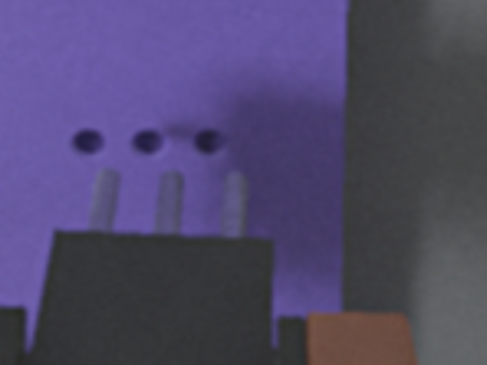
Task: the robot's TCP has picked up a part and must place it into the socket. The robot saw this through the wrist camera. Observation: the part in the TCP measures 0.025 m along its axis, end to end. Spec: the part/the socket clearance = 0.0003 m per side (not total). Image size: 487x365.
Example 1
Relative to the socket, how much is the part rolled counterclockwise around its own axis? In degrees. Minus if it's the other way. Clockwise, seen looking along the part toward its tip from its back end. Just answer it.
-3
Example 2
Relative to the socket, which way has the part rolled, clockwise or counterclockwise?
clockwise
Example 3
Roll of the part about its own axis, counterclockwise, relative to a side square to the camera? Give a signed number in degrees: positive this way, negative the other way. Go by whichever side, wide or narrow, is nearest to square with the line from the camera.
+3
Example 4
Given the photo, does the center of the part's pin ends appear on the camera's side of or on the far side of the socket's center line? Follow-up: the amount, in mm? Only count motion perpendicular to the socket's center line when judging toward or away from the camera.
2.5 mm to the camera's side
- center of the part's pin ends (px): (171, 180)
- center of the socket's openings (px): (149, 144)
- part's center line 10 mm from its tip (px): (162, 276)
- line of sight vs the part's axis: 41 degrees
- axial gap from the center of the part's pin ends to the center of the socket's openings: 6.4 mm
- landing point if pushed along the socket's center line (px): (177, 123)
